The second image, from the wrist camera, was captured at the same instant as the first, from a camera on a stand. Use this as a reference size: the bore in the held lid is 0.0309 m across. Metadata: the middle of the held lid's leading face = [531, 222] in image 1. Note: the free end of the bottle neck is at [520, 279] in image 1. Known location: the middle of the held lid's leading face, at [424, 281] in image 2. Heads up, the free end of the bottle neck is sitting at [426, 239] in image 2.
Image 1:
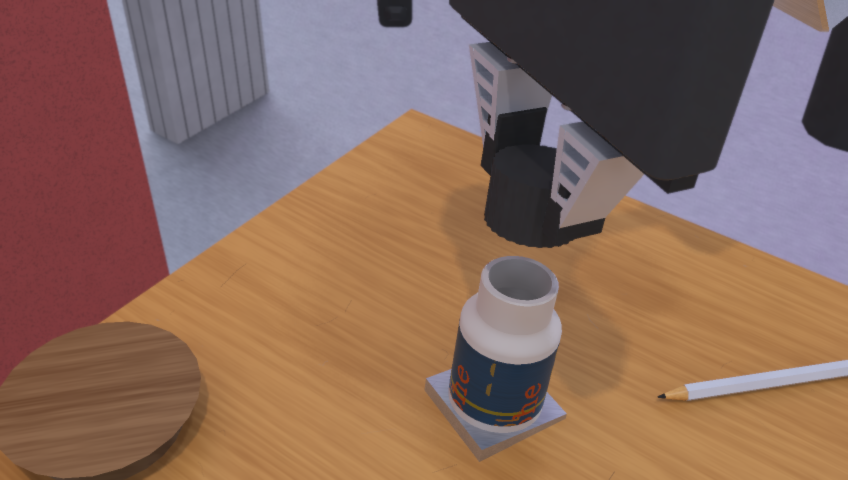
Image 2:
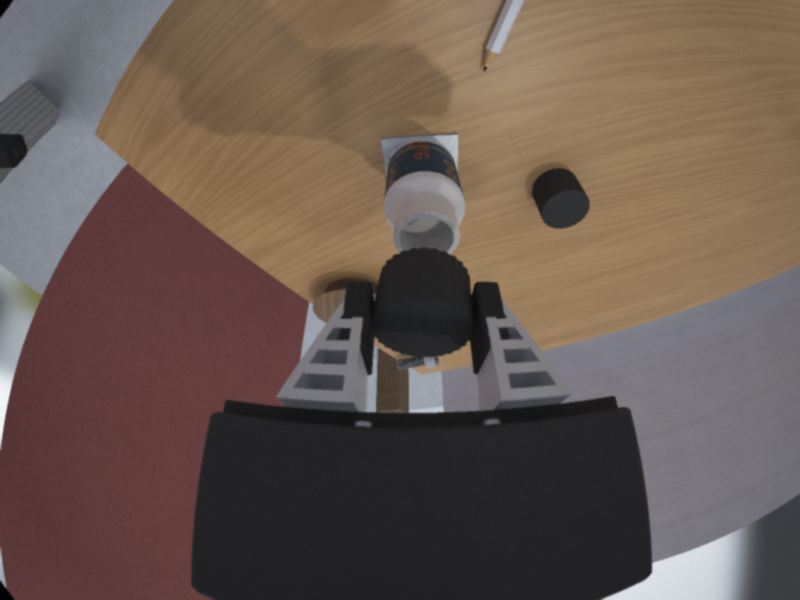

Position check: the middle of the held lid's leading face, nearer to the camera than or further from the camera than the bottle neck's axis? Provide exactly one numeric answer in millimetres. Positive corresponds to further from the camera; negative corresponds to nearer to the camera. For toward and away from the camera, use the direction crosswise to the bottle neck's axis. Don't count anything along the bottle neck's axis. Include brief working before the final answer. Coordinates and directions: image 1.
Image 1: leading end at [531, 222], bottle neck at [520, 279]
Image 2: leading end at [424, 281], bottle neck at [426, 239]
Let g be the gap along the axis, d the offset away from image 1's camera, and s the offset to the right in image 1
s ≈ -0.4 mm
In image 1 it looks 21.4 mm out along the axis: 0.78 g + 0.62 d = 21.4
In image 2 it looks 16.4 mm out along the axis: 0.67 g - 0.51 d - 0.54 s = 16.4
Solving: g = 25.8 mm, d = 2.1 mm
Answer: 2.1

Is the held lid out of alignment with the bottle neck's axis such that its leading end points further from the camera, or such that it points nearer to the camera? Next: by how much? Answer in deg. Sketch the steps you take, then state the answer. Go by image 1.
If it were straight, the held lid would be seen about 55° from end-on
It's seen about 61° from end-on
Its rear end leans 61 - 55 = 6° further from the camera, so its leading end points nearer to the camera
Answer: nearer, 6°

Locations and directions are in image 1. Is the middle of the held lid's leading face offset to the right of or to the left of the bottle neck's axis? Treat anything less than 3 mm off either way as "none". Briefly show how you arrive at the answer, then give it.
Leading end at [531, 222], bottle neck at [520, 279]
Gap along the axis ≈ 25.8 mm
Pushed straight on, it lands at [519, 275]
Its miss has a component of 1.0 px to the left
Scale that way ≈ 2.59 px/mm
Offset = 1.0 / 2.59 = 0.4 mm
Answer: none
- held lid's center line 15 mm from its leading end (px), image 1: [538, 187]
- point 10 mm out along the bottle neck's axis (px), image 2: [427, 255]
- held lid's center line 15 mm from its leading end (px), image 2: [422, 312]
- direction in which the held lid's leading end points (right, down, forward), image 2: [0.08, -0.76, 0.64]
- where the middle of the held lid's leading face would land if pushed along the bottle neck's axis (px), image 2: [422, 237]

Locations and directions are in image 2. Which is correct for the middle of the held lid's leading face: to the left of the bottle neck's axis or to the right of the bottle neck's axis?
left
